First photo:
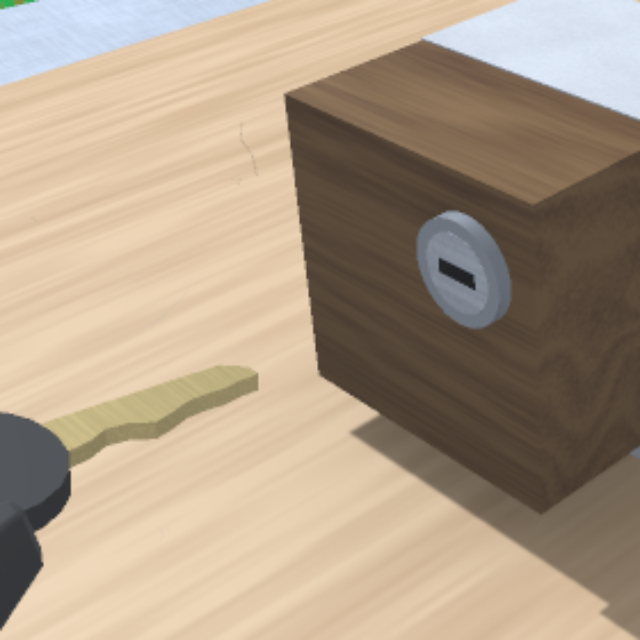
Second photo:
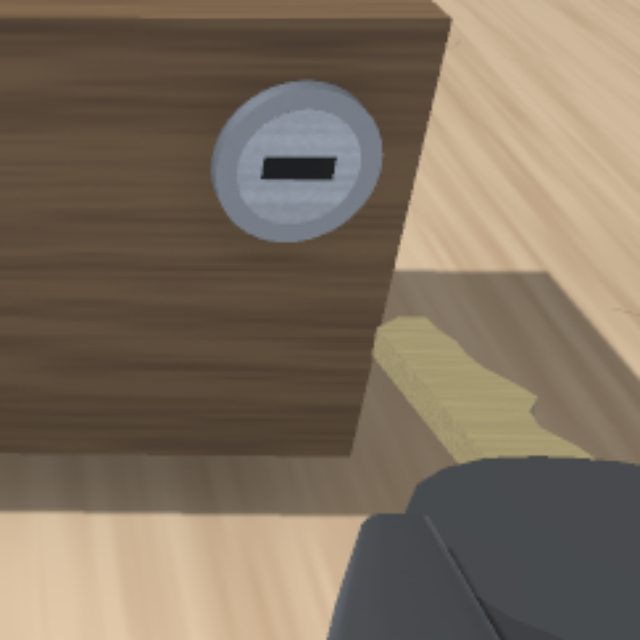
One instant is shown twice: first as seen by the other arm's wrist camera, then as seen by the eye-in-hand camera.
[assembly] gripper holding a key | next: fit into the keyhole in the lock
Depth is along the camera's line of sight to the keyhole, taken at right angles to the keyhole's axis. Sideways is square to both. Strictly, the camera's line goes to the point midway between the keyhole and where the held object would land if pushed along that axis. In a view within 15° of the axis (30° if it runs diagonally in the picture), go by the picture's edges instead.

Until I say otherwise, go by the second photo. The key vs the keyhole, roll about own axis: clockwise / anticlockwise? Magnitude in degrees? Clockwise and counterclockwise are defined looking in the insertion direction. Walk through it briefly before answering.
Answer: Across its tip, its midline runs from (407, 343) to (412, 316)
Matched to the keyhole, that would run from (407, 343) to (412, 316)
So it's rolled about 0°
=> 0°

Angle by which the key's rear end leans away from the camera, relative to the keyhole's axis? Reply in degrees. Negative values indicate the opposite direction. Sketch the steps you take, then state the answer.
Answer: If it were straight, the key would be seen about 35° from end-on
It's seen about 28° from end-on
Its rear end leans 35 - 28 = 7° nearer to the camera, so its tip points further from the camera
=> -7

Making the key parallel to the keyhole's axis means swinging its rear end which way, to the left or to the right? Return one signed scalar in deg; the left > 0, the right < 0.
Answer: 4

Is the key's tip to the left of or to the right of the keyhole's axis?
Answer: right
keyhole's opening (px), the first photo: (456, 273)
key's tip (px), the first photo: (253, 378)
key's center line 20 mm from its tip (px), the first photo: (124, 422)
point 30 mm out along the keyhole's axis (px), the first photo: (303, 354)
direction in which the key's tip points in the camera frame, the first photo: [0.71, -0.24, 0.66]
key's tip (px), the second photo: (409, 330)
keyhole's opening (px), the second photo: (298, 168)
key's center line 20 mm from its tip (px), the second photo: (493, 422)
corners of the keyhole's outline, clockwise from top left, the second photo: (264, 156), (337, 156), (332, 179), (260, 179)
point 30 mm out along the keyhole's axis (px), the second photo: (373, 291)
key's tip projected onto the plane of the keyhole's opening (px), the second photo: (304, 161)
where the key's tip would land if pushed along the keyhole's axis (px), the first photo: (459, 270)

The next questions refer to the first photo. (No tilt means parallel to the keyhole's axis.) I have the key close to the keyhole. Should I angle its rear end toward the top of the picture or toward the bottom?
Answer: Bottom
